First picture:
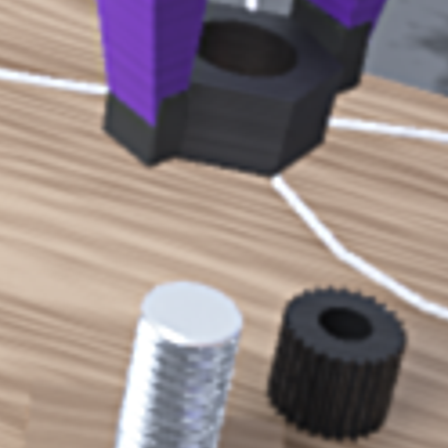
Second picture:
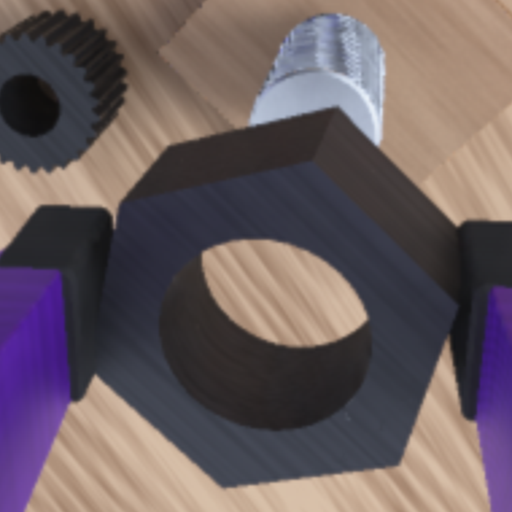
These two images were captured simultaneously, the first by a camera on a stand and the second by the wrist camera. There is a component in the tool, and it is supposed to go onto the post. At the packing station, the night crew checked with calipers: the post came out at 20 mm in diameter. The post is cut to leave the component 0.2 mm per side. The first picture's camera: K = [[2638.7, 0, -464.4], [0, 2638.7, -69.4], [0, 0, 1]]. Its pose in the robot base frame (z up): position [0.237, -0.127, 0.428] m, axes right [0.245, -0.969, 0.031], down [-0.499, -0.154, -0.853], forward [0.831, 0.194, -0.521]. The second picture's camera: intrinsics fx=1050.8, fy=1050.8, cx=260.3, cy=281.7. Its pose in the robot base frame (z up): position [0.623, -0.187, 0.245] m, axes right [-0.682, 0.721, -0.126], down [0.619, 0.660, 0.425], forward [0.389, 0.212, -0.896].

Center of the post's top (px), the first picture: (192, 311)
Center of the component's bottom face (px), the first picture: (223, 124)
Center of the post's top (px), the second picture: (313, 133)
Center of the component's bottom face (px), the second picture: (293, 263)
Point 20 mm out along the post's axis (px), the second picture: (300, 179)
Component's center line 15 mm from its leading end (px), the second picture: (267, 329)
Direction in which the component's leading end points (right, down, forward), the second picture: [0.19, -0.43, 0.88]
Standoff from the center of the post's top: 45.3 mm
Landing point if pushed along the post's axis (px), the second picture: (323, 137)
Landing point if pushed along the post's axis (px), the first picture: (185, 312)

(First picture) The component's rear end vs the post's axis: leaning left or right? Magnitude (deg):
Right, 2.0°

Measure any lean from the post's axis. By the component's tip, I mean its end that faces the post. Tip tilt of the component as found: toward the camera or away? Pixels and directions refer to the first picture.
As found, the tip is tilted 3.4° toward the camera.

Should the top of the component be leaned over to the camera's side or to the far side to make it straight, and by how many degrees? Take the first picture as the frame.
To the camera's side, 3.4 degrees.

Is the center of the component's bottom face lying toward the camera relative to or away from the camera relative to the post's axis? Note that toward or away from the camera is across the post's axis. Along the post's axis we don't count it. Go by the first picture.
Toward

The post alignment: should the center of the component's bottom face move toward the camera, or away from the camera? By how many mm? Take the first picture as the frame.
Away, 0.8 mm
